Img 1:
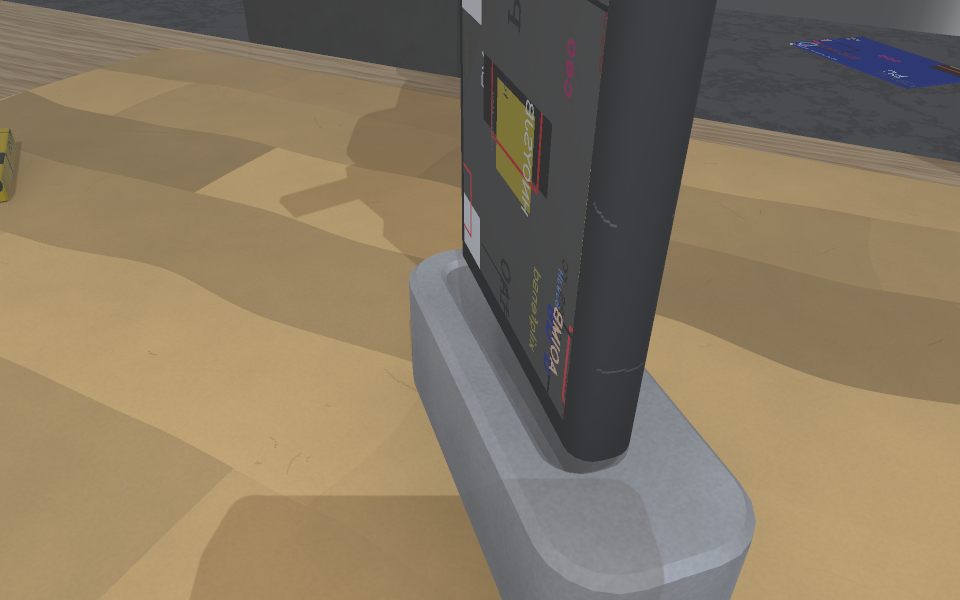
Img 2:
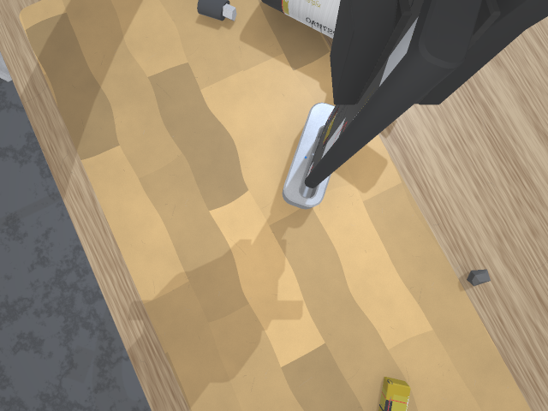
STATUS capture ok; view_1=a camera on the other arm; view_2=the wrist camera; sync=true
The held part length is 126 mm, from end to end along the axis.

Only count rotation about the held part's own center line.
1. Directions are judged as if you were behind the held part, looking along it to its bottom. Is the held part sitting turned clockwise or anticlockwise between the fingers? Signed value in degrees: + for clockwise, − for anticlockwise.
20.5

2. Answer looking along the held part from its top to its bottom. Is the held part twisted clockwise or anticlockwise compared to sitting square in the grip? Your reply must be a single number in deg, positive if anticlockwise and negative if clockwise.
-20.5

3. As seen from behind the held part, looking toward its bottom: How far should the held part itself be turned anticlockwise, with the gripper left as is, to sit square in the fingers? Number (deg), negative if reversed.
20.5
